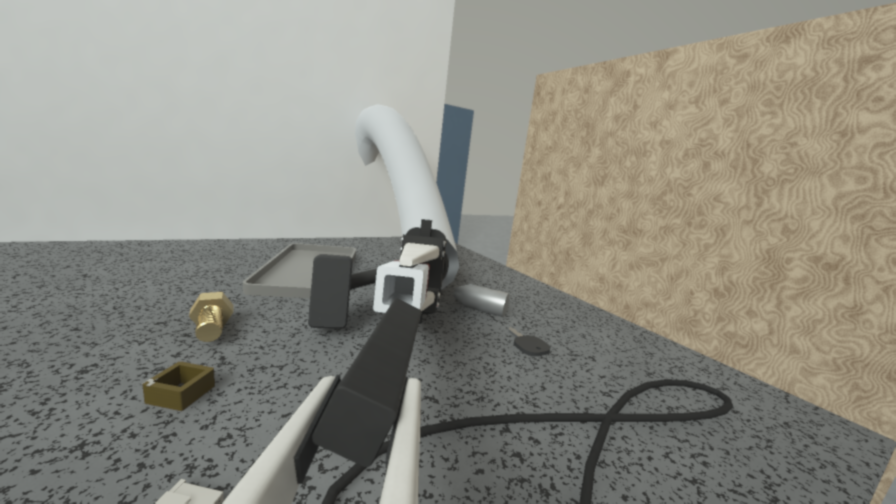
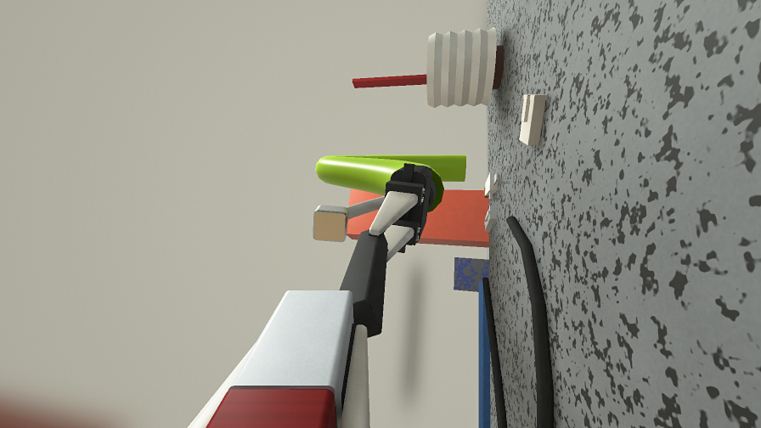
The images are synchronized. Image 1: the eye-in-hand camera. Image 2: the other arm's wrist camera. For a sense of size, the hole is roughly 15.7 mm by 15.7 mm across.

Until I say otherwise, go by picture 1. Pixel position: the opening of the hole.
(398, 290)
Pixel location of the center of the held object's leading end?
(402, 317)
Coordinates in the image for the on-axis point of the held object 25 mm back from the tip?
(395, 332)
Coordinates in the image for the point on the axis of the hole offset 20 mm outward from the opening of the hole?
(391, 297)
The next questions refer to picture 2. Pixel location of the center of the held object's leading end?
(356, 322)
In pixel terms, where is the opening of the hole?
(320, 319)
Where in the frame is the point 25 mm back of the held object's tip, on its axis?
(363, 289)
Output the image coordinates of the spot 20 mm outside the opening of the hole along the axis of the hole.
(330, 290)
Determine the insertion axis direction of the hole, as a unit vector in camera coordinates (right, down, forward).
[-0.01, 0.27, -0.96]
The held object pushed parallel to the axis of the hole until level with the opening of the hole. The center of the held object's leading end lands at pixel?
(355, 328)
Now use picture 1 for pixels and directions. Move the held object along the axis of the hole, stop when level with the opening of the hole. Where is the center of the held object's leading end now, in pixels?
(403, 315)
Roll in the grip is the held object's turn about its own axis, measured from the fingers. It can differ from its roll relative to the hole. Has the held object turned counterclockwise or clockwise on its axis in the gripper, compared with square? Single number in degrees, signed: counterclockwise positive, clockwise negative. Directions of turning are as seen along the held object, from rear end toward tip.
-25.8
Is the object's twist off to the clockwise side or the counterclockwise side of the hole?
clockwise
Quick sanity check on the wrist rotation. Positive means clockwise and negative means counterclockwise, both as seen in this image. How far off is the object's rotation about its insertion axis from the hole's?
20.9°
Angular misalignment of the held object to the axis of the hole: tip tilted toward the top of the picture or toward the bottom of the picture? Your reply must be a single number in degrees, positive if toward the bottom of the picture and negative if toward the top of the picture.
-2.6
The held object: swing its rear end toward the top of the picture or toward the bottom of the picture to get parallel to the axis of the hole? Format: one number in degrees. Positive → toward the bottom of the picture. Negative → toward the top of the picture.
-2.6
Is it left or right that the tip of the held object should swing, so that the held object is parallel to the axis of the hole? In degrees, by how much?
1.5° right
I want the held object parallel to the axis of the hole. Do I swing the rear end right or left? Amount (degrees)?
1.5° left
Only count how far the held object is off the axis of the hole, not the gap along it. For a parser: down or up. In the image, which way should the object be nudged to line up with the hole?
up
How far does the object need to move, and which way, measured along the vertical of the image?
12.7 mm toward the top
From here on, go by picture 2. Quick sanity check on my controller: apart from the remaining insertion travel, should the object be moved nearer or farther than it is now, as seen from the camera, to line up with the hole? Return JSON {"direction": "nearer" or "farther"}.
{"direction": "nearer"}
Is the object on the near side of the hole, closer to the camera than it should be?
No
